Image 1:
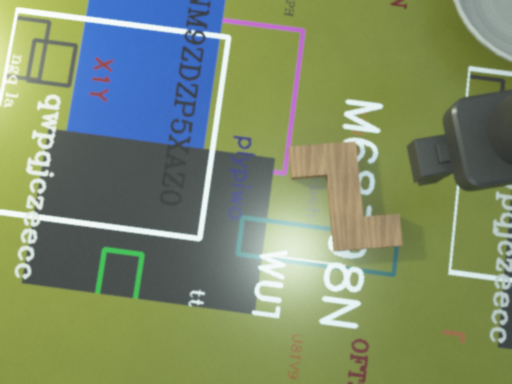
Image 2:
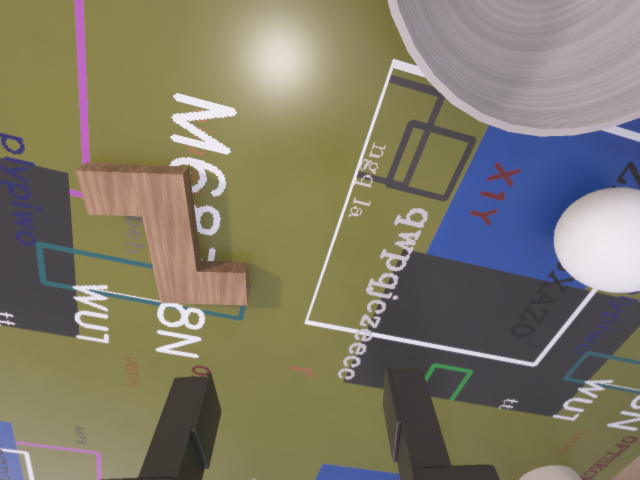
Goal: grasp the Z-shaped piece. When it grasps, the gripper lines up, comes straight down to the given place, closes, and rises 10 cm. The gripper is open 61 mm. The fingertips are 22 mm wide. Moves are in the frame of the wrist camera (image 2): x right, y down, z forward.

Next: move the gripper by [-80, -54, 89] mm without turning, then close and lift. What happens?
It's held firmly, and lifts cleanly.

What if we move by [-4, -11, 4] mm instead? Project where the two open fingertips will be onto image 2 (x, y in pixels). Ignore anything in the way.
[209, 359] and [371, 353]

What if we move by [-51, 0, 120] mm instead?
[188, 322] and [278, 318]

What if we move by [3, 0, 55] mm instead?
[252, 349] and [372, 345]

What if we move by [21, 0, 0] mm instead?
[275, 392] and [442, 385]
